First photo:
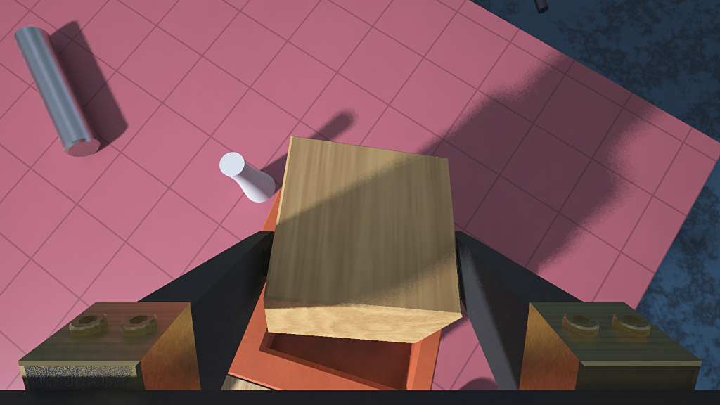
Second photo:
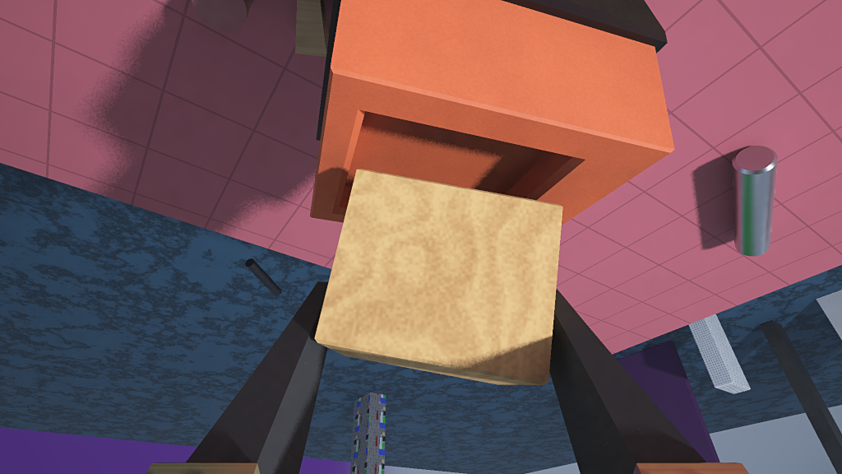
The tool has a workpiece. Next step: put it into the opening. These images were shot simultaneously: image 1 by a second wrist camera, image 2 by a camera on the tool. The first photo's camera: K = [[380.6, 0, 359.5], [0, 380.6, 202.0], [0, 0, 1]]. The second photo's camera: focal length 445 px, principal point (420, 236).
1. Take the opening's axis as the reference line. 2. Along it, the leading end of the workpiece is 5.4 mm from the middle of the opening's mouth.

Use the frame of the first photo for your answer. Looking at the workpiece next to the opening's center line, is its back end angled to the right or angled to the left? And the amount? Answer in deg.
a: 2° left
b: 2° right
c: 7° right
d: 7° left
c
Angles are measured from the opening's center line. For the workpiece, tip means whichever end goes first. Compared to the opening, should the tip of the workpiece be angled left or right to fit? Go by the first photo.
Right.
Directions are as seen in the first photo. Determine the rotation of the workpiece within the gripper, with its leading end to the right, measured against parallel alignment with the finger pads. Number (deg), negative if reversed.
-10
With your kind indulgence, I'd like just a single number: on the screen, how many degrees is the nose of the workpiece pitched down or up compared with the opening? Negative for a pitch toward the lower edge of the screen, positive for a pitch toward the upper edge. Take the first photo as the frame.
-3°
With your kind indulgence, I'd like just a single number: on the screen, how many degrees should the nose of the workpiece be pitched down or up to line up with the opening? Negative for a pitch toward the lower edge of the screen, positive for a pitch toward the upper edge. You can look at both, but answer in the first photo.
+3°
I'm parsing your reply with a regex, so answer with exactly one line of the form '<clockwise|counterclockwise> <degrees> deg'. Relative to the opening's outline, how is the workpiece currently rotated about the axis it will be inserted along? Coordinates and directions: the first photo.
counterclockwise 13 deg
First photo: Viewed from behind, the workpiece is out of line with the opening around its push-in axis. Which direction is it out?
Counterclockwise
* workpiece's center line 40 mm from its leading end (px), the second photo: (428, 341)
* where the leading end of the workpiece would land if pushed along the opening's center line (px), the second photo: (449, 206)
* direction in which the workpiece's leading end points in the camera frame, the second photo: [0.18, -0.93, 0.31]
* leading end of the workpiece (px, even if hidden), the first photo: (347, 267)
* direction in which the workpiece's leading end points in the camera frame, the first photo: [-0.18, 0.48, 0.86]
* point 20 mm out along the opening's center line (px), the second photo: (438, 249)
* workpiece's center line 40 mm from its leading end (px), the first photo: (365, 227)
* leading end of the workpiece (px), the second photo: (449, 221)
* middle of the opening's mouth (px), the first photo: (355, 297)
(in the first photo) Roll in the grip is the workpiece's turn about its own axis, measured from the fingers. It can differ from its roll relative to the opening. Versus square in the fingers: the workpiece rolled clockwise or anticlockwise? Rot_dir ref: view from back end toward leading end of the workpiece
clockwise
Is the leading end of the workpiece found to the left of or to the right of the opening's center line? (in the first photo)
left
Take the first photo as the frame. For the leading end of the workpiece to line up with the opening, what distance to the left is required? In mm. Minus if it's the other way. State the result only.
-4
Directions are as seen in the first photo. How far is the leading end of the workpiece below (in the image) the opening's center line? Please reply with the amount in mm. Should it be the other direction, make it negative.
-11
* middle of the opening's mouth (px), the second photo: (440, 190)
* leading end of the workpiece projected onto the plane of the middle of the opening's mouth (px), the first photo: (347, 271)
